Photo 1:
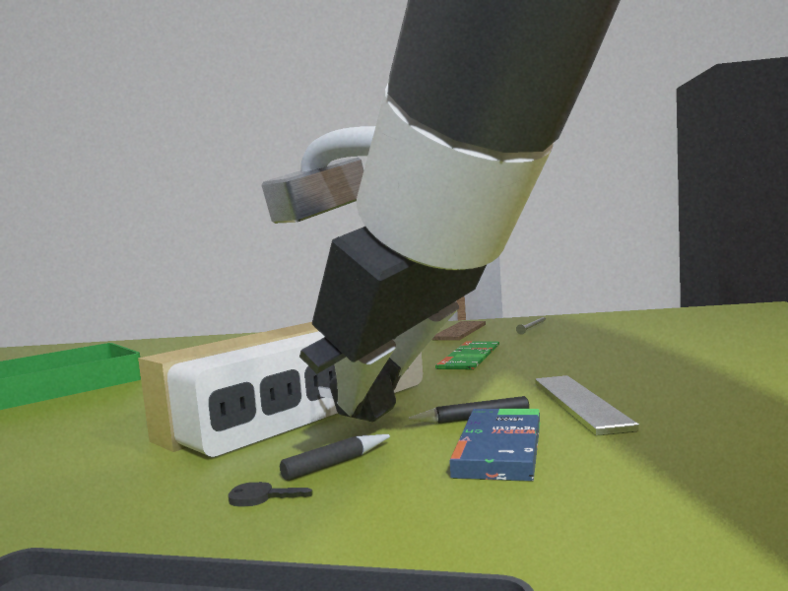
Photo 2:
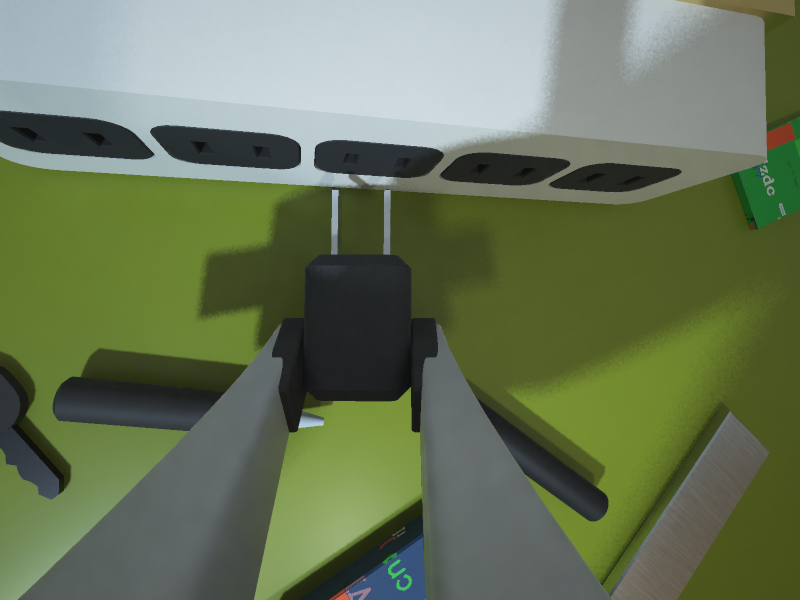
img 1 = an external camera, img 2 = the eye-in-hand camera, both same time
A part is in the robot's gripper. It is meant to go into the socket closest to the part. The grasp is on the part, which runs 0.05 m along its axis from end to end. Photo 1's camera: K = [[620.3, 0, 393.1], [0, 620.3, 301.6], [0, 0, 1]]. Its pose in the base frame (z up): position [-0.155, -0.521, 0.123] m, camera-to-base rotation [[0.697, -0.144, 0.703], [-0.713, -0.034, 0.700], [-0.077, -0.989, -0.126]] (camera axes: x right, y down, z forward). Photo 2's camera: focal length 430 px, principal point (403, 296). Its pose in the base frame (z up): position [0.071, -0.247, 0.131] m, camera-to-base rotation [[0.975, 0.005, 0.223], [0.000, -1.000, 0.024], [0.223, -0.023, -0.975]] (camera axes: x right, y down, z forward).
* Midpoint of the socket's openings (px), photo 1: (323, 379)
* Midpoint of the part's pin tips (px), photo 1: (327, 386)
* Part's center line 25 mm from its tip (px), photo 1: (353, 391)
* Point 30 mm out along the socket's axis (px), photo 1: (355, 385)
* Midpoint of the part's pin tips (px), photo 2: (362, 192)
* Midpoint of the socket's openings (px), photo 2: (376, 161)
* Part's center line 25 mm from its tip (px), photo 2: (361, 291)
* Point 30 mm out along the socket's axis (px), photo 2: (376, 283)
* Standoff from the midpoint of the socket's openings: 6.9 mm
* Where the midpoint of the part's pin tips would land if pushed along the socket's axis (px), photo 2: (362, 165)
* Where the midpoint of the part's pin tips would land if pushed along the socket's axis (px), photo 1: (320, 385)
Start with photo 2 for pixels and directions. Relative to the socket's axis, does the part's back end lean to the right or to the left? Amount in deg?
Left, 1 deg
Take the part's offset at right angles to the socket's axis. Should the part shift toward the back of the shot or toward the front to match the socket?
Toward the front
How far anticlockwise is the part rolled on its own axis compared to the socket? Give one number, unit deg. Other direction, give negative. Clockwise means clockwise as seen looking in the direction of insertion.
+13
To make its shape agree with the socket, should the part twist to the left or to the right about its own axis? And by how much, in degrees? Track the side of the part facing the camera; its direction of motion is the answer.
Right, 13 deg
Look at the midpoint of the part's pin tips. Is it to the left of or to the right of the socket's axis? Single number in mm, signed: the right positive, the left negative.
-3.6
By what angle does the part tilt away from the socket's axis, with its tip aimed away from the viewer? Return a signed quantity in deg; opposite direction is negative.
+1
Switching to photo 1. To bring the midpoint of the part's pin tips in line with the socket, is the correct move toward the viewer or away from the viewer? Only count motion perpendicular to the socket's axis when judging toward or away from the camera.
Away
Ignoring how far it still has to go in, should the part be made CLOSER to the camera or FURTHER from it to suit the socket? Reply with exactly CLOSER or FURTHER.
FURTHER
